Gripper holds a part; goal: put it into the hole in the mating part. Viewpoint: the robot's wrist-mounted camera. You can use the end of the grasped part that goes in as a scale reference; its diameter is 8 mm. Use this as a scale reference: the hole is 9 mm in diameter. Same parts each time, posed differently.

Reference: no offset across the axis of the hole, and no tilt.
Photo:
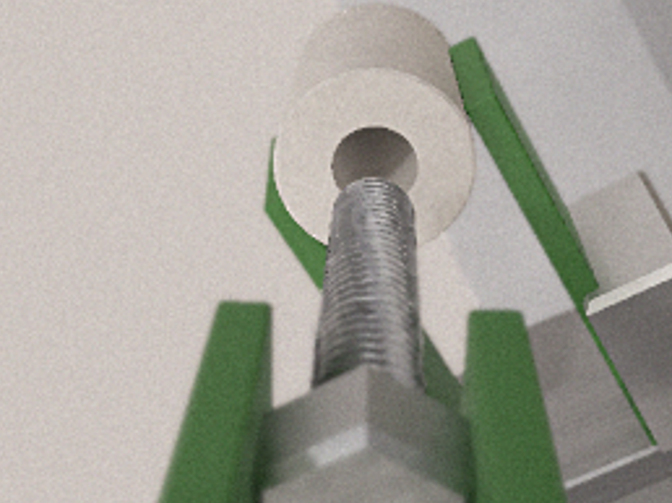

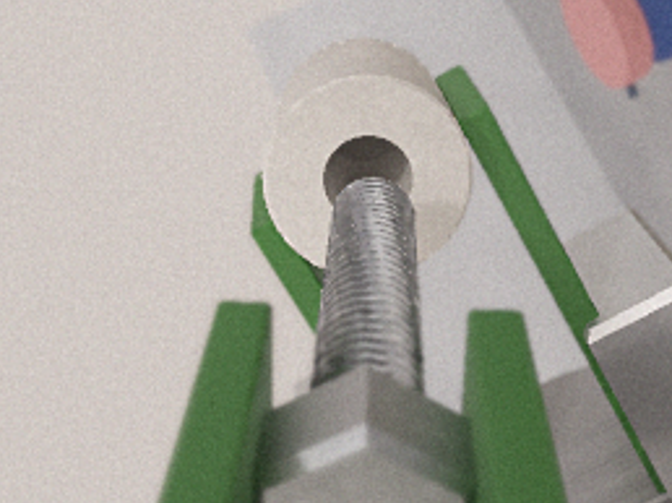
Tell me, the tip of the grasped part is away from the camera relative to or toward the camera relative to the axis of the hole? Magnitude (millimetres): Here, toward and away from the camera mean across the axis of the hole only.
1 mm away
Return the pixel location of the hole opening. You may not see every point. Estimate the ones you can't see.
[368, 179]

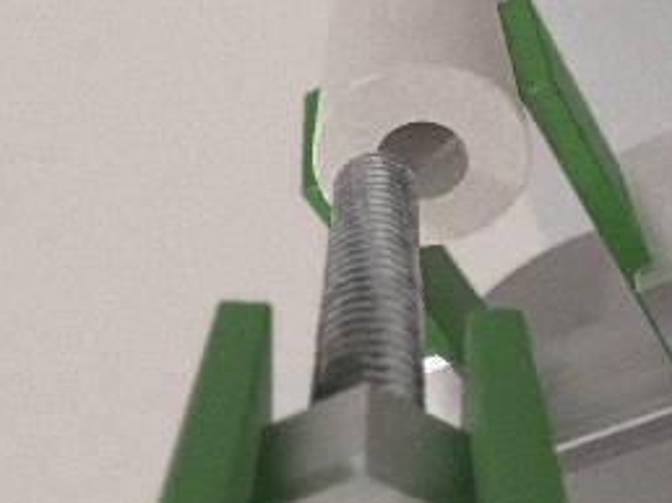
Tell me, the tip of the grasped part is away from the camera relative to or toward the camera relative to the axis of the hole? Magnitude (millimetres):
0 mm
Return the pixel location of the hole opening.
[421, 161]

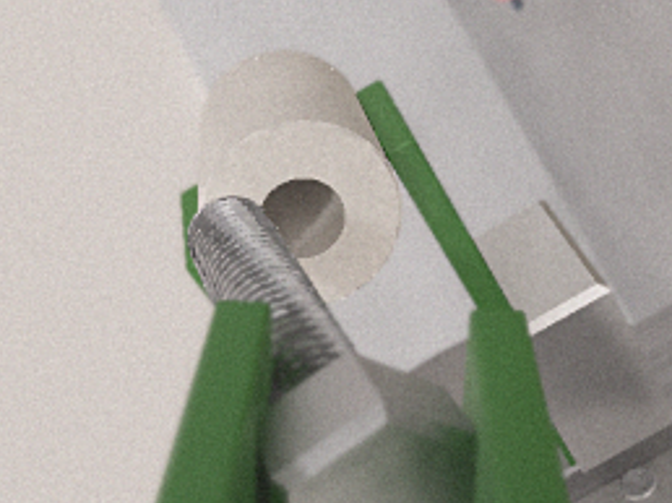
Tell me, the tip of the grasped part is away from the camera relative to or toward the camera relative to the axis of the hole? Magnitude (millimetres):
4 mm toward
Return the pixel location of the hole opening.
[302, 218]

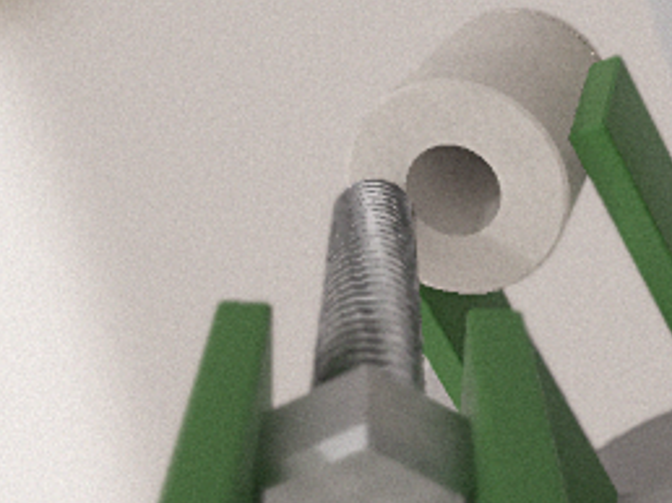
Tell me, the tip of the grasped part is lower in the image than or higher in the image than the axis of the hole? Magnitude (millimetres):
3 mm lower
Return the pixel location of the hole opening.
[452, 191]

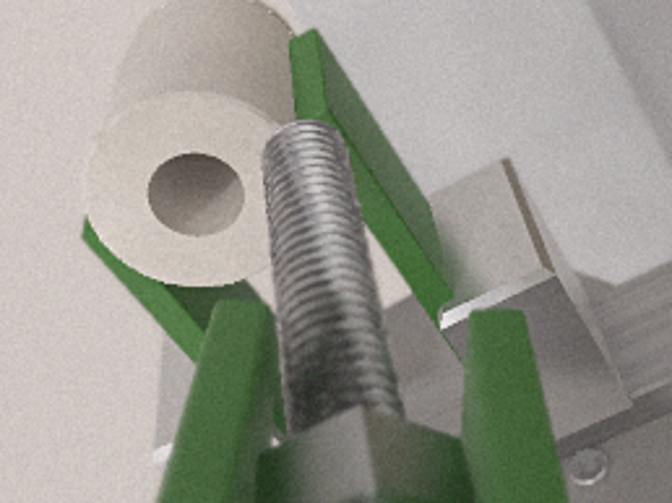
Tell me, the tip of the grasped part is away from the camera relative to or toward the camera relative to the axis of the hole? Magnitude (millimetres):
6 mm toward
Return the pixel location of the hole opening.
[196, 195]

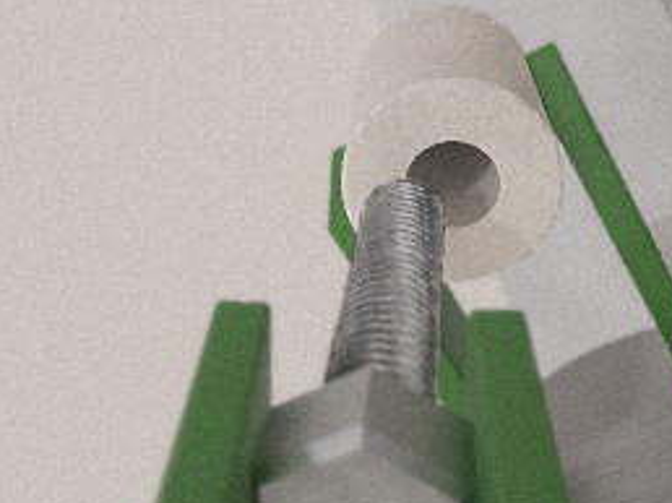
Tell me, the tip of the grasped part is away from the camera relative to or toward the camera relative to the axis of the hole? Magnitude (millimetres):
2 mm away
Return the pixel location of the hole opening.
[452, 185]

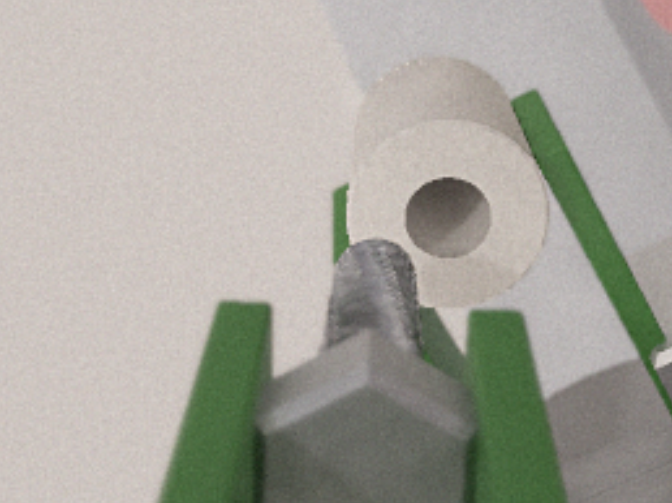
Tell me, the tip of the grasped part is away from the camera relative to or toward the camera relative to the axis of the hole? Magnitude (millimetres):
1 mm away
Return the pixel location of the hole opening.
[448, 218]
